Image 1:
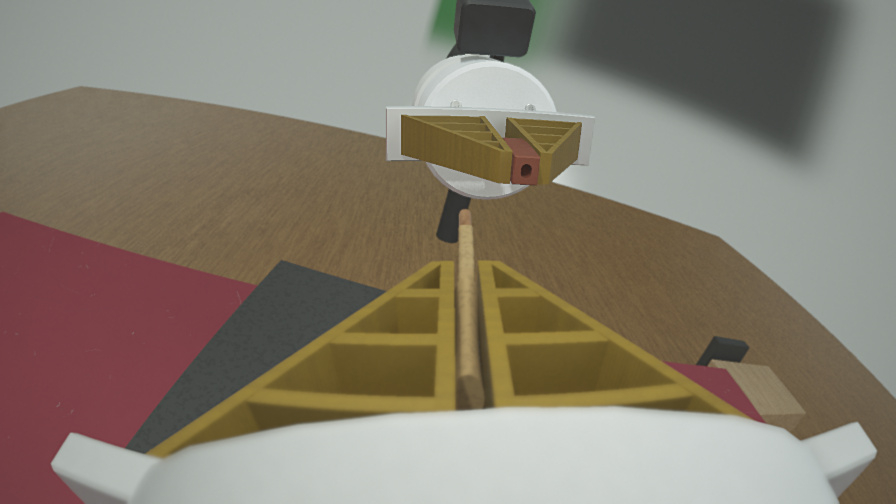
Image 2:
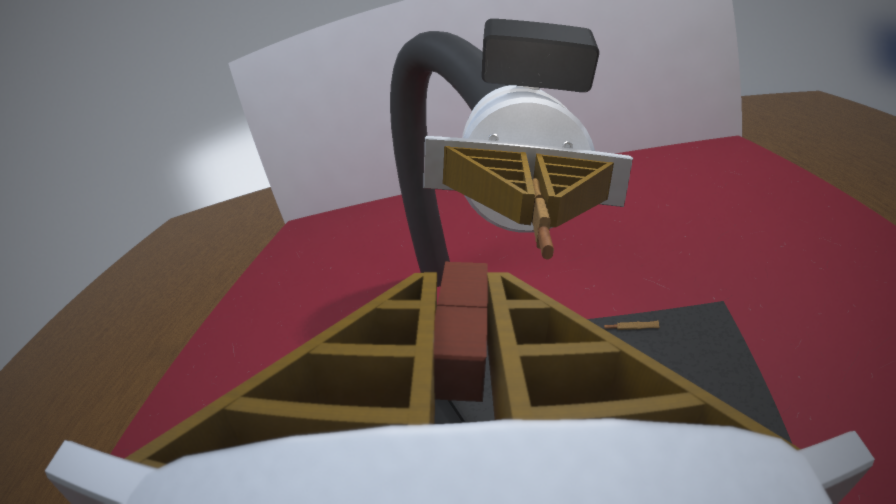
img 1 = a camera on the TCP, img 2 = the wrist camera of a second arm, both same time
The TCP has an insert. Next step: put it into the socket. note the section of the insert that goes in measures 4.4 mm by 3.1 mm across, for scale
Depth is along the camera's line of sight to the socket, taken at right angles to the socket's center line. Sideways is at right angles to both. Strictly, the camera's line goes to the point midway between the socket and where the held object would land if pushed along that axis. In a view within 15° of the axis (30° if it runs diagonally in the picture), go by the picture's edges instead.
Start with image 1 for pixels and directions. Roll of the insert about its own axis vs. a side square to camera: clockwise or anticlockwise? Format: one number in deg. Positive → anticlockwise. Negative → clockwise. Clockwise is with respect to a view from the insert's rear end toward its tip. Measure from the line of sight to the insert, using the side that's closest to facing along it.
-1.4
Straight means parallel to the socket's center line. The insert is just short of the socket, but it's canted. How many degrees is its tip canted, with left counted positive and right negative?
-3.9°
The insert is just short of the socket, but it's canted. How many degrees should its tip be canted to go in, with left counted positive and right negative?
+3.9°
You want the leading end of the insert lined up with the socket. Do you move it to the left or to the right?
Right
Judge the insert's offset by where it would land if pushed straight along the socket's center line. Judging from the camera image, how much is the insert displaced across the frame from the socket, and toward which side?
21 mm toward the left
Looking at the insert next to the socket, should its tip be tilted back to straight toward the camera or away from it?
Its tip should be tilted back away from the camera.
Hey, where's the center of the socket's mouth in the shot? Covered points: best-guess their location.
[526, 171]
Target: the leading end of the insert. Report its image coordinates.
[465, 216]
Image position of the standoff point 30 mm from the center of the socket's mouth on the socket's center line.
[547, 204]
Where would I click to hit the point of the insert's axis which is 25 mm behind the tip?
[465, 268]
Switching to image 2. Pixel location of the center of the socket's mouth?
[466, 282]
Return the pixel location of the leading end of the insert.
[547, 252]
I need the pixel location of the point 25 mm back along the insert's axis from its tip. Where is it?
[540, 221]
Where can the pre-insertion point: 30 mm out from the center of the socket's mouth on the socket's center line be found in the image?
[471, 223]
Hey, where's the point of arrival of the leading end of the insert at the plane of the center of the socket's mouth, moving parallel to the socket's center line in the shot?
[561, 308]
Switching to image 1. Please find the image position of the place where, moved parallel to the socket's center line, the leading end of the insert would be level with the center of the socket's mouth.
[460, 185]
